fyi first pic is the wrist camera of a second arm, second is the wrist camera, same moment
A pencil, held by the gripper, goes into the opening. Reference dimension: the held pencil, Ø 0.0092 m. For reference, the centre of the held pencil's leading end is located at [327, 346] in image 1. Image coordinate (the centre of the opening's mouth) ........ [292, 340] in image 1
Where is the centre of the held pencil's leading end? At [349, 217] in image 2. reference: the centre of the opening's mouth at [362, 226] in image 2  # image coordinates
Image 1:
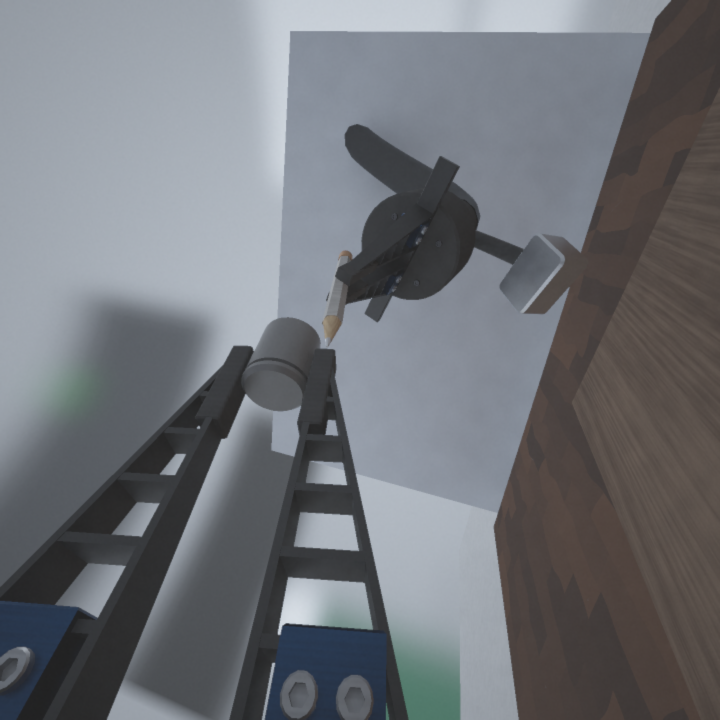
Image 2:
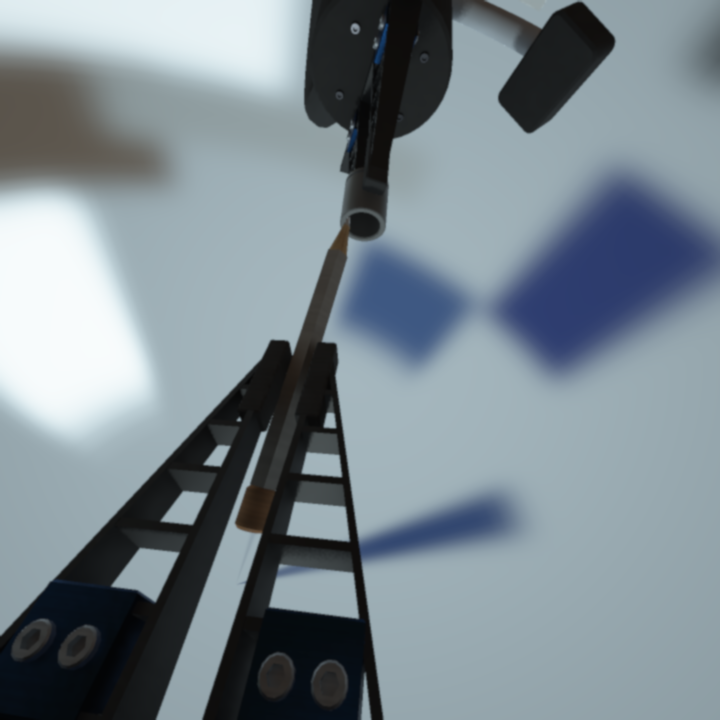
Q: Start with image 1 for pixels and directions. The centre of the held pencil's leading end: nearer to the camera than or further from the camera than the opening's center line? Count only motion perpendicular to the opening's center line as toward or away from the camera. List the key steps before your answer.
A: Image 1: leading end at [327, 346], opening at [292, 340]
Image 2: leading end at [349, 217], opening at [362, 226]
Let g be the gap along the axis, d the offset away from image 1's camera, and s the offset to the right in image 1
s ≈ 13.1 mm
In image 1 it looks 2.4 mm out along the axis: 0.66 g - 0.75 d + 0.06 s = 2.4
In image 2 it looks -6.0 mm across the axis (right is positive): -1.0 d - 0.09 s = -6.0
Solving: g = 7.9 mm, d = 4.8 mm
Answer: Further

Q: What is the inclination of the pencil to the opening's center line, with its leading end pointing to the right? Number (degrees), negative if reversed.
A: 0

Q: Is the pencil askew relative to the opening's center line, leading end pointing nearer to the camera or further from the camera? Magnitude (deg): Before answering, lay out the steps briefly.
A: Leading end at [327, 346]
50 mm back along its center line: [337, 296]
If it were straight, that would be at [342, 284]
The difference has a component of 12.4 px further from the camera
At about 1.7 px/mm, that's 12.4 / 1.7 = 7.3 mm
Its rear end leans asin(7.3 / 50) = 8° that way, so its leading end points nearer to the camera
Answer: Nearer, 8°
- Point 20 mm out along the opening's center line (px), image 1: [303, 310]
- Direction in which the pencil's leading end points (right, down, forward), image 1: [-0.03, 0.54, -0.84]
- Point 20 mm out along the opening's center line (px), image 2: [358, 262]
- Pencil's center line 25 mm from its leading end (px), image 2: [333, 267]
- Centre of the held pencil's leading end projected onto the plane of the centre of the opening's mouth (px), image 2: [350, 202]
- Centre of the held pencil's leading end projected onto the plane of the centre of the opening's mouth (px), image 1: [323, 359]

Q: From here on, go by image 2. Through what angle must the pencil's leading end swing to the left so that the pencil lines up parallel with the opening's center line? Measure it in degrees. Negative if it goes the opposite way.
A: 8

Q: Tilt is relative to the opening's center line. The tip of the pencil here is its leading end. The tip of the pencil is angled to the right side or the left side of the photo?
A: It is angled to the right side.
